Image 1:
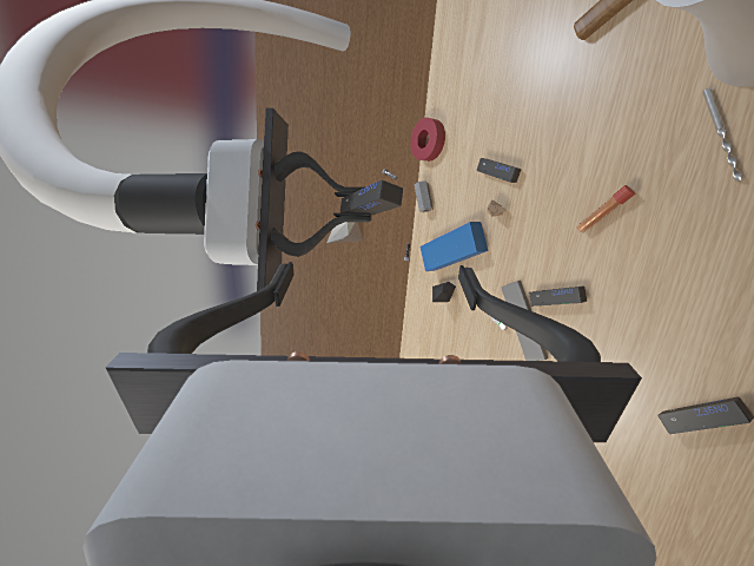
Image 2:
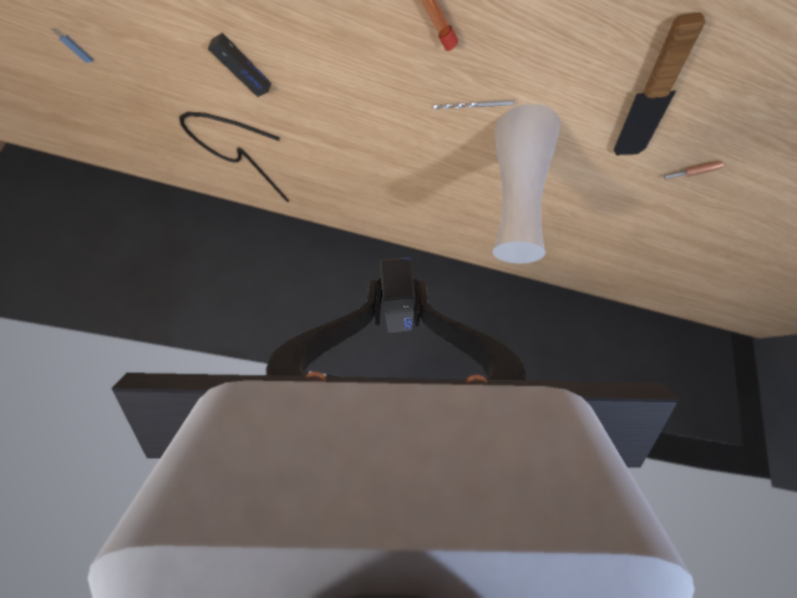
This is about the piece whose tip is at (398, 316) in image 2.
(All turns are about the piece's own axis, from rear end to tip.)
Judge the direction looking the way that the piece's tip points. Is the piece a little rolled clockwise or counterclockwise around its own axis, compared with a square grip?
Counterclockwise
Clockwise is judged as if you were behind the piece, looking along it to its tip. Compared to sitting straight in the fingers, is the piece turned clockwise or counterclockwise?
Counterclockwise
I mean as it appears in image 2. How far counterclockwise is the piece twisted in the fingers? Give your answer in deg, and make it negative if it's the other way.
7
